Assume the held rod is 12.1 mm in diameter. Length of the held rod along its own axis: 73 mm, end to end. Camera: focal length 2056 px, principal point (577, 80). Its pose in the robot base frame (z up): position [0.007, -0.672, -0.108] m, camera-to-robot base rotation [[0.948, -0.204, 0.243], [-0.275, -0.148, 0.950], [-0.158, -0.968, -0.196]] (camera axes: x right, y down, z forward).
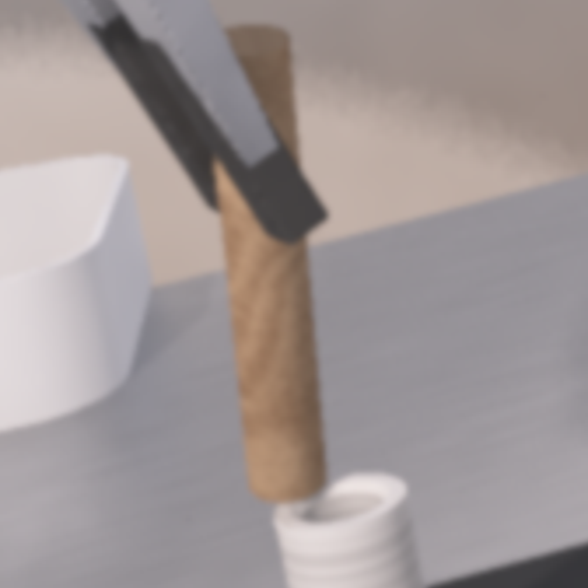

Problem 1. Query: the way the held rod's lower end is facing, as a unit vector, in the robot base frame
[-0.07, 0.23, -0.97]
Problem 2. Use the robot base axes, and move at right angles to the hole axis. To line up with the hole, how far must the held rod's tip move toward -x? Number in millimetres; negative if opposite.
-6.3
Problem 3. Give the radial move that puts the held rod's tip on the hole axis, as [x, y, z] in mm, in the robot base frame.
[6.3, -9.7, 0.0]
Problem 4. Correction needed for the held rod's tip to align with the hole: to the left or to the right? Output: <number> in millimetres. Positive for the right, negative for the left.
7.0
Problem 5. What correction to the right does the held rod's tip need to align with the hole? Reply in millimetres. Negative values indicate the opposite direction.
7.0
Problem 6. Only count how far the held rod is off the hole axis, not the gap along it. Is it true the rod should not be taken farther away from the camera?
Yes
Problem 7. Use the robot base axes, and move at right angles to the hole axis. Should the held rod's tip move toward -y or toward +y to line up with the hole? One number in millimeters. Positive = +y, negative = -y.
-9.7
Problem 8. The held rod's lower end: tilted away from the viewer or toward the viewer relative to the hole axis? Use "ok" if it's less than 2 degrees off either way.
Away
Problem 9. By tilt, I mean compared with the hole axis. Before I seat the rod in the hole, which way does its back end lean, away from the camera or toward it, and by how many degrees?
Toward the camera, by 13 degrees.
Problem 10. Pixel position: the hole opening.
(340, 501)
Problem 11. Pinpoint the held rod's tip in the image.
(288, 480)
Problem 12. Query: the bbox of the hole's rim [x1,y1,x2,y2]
[299, 484, 381, 519]
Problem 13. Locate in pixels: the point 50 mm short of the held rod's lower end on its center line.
(260, 187)
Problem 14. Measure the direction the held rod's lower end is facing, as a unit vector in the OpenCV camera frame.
[0.02, 0.92, 0.40]
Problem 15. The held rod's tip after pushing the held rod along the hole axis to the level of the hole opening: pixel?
(289, 490)
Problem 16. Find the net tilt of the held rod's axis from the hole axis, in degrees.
14 degrees
